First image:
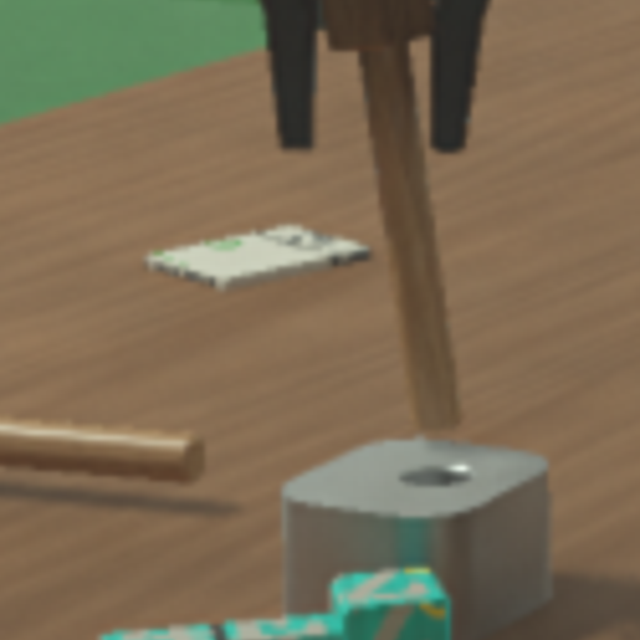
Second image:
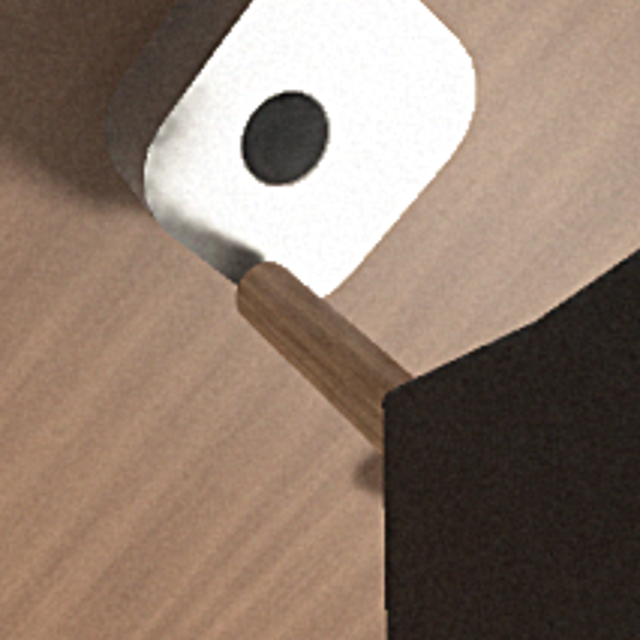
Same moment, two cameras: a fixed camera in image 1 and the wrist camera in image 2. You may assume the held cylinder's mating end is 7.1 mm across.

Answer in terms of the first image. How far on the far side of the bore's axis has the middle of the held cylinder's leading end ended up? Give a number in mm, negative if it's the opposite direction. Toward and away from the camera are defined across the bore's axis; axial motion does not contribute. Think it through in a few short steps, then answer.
The first image: tip at (438, 426), bore at (437, 475)
The second image: tip at (262, 290), bore at (285, 140)
Let g be the gap along the axis, d the offset away from the first image's camera, and s the offset to the right in the first image
s ≈ 0.2 mm
In the first image it looks 6.7 mm out along the axis: 0.96 g + 0.28 d = 6.7
In the second image it looks 13.4 mm across the axis (down is positive): 0.85 d + 0.52 s = 13.4
Solving: g = 2.4 mm, d = 15.6 mm
Final answer: 15.6
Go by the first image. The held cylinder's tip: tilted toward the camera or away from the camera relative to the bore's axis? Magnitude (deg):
toward, 1°
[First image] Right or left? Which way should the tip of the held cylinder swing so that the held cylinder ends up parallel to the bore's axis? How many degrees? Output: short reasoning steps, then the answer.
Tip at (438, 426)
50 mm back along its center line: (386, 70)
If it were straight, that would be at (430, 68)
The difference has a component of 44.4 px left
At about 7.36 px/mm, that's 44.4 / 7.36 = 6.0 mm
Its rear end leans asin(6.0 / 50) = 7° that way, so its tip points right
Final answer: left, 7°
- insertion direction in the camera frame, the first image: [0.01, 1.00, 0.10]
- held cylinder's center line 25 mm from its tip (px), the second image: (373, 393)
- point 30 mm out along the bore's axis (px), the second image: (401, 237)
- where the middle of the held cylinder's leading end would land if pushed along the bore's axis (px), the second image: (255, 282)
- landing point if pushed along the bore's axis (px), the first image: (438, 443)
